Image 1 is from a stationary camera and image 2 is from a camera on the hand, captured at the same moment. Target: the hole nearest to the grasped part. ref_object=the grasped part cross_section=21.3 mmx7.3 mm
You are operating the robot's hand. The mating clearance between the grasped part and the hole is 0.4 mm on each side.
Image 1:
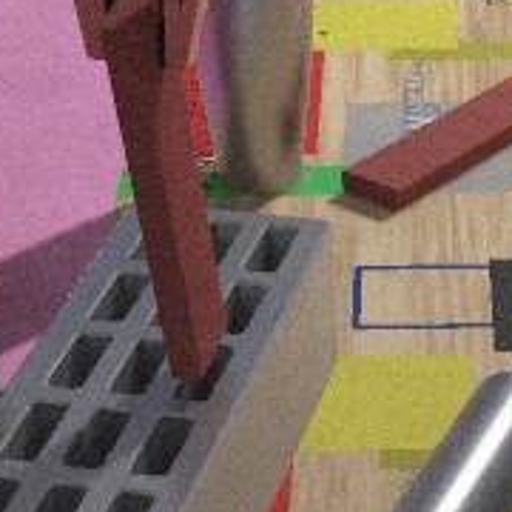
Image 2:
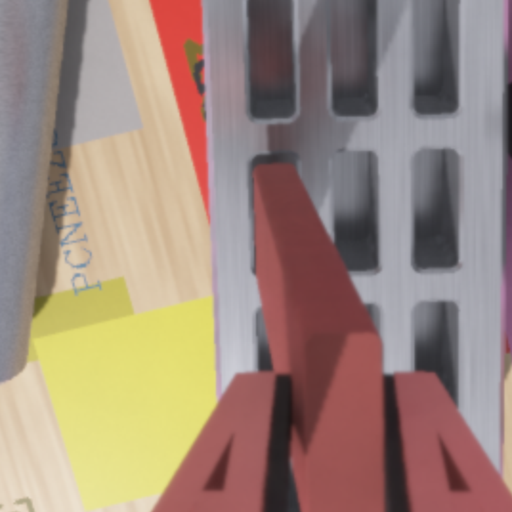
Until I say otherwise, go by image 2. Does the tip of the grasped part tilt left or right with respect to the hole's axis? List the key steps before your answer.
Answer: Tip at [276, 224]
50 mm back along its center line: [307, 324]
If it were straight, that would be at [281, 353]
The difference has a component of 27.3 px right
At about 8.11 px/mm, that's 27.3 / 8.11 = 3.4 mm
Its rear end leans asin(3.4 / 50) = 4° that way, so its tip points left
Final answer: Left

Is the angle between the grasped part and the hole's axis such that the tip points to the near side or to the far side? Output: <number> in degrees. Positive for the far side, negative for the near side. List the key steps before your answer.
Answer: If it were straight, the grasped part would be seen about 18° from end-on
It's seen about 15° from end-on
Its rear end leans 18 - 15 = 3° to the near side, so its tip points to the far side
Final answer: 3
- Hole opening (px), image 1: [201, 371]
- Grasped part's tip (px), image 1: [200, 351]
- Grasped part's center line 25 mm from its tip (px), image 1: [181, 254]
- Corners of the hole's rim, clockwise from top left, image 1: [199, 344], [233, 347], [205, 401], [169, 397]
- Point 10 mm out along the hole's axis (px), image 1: [198, 332]
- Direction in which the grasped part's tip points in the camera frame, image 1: [0.10, 0.77, 0.63]
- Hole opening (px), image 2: [275, 215]
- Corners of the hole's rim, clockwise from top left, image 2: [250, 155], [297, 153], [300, 274], [254, 275]
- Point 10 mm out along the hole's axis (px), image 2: [276, 233]
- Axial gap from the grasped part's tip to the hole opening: 5.3 mm
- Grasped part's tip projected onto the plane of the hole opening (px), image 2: [275, 215]
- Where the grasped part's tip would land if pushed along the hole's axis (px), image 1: [202, 371]
